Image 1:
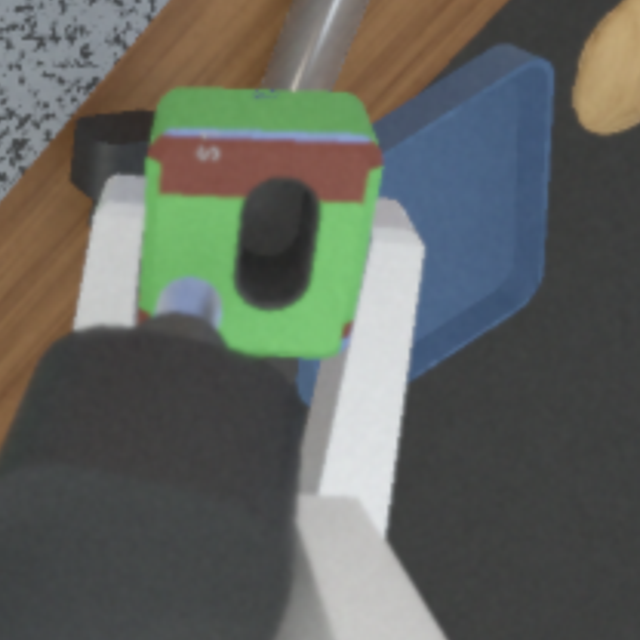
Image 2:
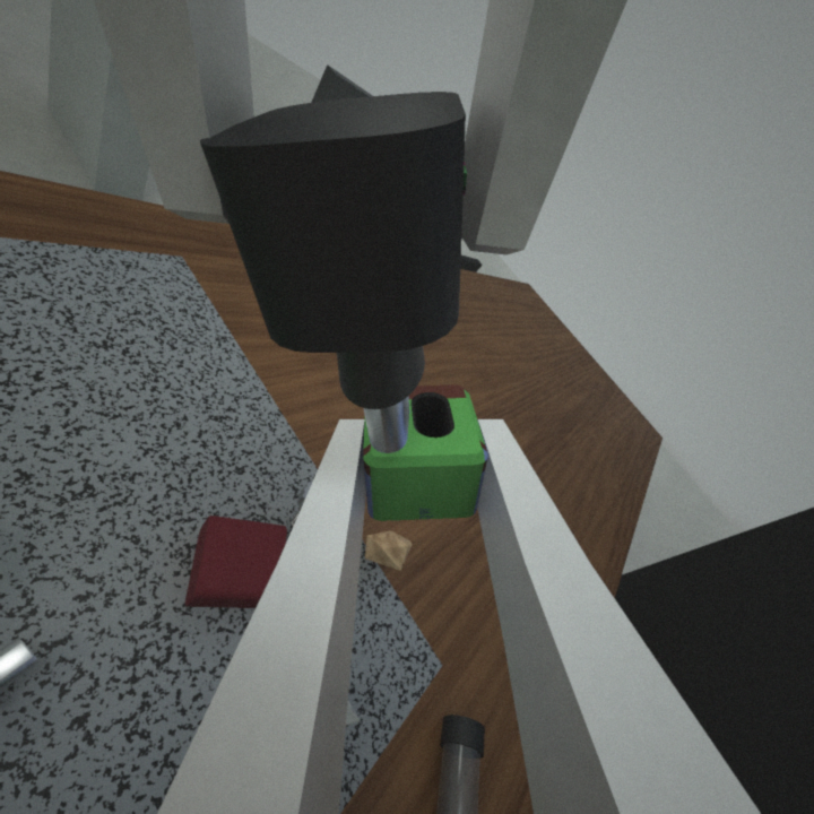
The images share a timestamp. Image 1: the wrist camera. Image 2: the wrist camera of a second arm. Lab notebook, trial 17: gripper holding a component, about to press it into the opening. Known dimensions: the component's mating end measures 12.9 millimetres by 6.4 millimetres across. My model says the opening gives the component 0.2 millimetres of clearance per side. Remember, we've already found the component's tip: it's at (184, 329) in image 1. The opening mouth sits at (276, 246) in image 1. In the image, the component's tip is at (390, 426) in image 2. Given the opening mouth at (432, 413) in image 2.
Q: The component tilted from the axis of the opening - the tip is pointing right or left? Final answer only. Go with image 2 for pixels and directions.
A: Right
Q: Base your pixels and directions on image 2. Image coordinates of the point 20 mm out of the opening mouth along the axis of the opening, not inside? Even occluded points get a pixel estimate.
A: (438, 320)
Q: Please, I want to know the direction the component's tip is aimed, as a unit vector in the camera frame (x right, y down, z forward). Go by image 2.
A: [0.07, 0.72, 0.69]
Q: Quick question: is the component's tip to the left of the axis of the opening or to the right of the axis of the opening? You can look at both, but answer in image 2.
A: Left
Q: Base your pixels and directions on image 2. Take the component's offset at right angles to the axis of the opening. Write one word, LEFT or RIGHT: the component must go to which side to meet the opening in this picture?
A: RIGHT
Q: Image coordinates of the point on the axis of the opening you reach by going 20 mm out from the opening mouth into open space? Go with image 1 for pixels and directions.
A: (284, 336)
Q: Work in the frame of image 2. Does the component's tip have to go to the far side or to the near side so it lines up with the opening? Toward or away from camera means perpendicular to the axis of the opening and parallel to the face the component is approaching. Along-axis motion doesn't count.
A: Far side
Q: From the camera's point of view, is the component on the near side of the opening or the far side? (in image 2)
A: The near side.
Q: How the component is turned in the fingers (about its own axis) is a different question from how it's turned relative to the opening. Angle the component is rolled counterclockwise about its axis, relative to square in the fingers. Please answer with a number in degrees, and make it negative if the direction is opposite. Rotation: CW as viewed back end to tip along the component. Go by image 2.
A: -6
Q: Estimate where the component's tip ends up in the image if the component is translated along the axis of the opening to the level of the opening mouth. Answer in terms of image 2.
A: (390, 442)
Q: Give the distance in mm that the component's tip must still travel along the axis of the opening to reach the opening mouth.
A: 4 mm
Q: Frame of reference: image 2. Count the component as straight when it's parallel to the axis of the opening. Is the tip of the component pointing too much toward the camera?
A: No
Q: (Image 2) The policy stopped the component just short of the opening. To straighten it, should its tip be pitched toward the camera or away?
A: Its tip should be pitched toward the camera.
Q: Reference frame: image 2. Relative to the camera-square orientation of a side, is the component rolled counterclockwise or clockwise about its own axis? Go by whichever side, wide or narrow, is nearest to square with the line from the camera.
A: Clockwise
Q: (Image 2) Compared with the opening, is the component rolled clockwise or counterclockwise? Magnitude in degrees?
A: Clockwise, 7°
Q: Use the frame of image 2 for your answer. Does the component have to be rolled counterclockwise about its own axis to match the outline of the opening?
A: Yes
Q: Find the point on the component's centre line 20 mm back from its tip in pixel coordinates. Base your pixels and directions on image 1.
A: (157, 443)
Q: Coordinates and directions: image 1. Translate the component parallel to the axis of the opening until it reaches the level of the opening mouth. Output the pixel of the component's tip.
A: (185, 314)
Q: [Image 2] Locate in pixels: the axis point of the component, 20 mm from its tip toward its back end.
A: (377, 327)
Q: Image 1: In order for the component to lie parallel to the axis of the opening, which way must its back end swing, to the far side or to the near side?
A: Near side
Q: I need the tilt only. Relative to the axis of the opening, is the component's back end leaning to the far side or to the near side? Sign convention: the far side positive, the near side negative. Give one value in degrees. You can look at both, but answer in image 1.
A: 4
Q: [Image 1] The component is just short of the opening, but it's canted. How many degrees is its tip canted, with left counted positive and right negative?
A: -5°
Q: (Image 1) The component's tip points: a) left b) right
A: b
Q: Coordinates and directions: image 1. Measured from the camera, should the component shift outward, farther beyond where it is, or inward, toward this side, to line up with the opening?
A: Inward
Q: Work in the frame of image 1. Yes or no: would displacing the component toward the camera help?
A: Yes
